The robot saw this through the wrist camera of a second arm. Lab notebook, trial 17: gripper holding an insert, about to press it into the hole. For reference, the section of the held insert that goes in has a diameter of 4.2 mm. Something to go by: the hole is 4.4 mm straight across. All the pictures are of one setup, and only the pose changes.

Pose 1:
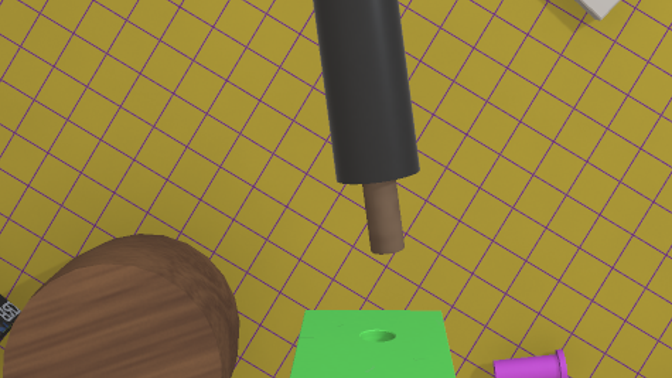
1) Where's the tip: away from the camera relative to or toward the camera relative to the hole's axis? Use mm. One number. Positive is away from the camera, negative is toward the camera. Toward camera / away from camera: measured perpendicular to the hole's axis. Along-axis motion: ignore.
-3.0

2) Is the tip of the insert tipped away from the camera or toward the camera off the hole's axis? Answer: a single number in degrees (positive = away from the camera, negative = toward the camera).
0

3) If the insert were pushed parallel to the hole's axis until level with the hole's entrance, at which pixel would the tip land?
(387, 343)

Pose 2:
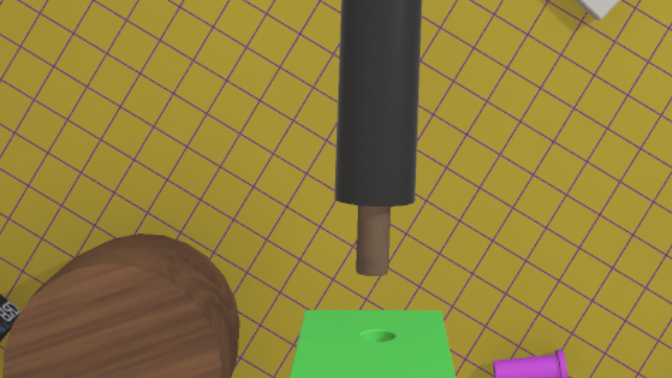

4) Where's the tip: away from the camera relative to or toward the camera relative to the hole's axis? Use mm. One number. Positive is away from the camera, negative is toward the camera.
1.9

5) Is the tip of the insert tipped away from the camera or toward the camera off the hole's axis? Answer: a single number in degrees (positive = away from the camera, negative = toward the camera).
-2

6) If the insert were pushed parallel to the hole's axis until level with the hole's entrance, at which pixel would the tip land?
(371, 330)

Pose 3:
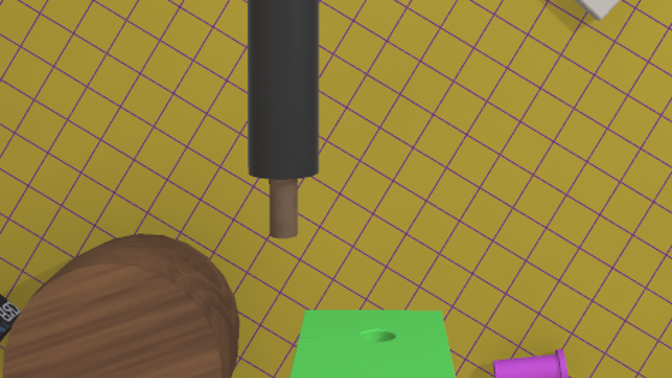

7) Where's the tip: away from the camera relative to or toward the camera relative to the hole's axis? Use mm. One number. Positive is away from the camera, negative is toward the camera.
21.3

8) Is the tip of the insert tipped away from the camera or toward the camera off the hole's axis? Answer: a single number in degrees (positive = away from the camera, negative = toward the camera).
2

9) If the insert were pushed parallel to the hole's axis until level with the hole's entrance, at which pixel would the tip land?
(283, 287)

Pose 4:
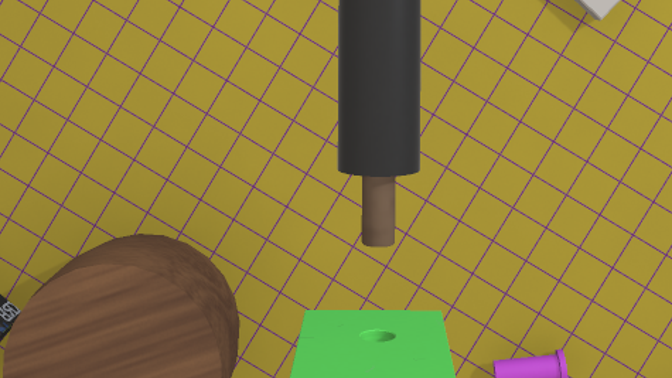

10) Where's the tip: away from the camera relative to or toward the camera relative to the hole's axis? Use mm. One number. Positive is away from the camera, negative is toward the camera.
0.0

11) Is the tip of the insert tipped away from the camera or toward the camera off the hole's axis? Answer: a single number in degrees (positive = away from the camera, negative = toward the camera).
0

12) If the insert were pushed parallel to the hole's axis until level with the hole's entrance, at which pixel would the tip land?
(377, 335)

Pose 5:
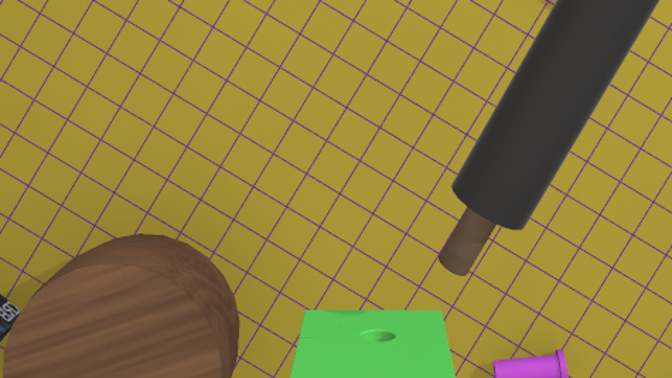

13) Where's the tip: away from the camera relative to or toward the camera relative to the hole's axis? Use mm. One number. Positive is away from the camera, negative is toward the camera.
1.0

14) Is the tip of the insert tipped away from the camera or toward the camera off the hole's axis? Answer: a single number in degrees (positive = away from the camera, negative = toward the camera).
11

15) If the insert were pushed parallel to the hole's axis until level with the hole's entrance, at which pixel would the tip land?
(452, 334)
